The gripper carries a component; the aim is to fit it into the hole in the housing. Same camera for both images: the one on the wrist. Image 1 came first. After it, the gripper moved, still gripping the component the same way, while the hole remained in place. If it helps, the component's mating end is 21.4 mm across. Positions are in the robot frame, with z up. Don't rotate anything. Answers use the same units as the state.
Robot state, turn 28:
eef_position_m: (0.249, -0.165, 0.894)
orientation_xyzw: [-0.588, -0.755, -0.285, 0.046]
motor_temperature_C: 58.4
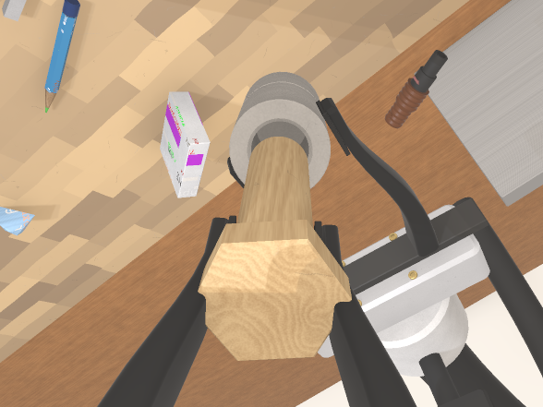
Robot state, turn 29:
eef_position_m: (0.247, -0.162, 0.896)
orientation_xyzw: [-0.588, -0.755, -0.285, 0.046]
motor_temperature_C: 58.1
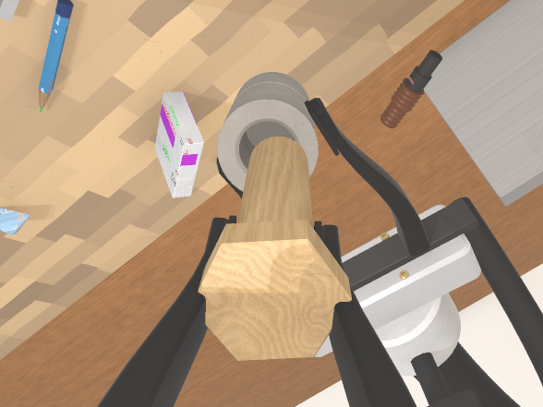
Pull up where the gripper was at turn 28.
(0.249, -0.165, 0.894)
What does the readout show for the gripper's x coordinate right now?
0.247 m
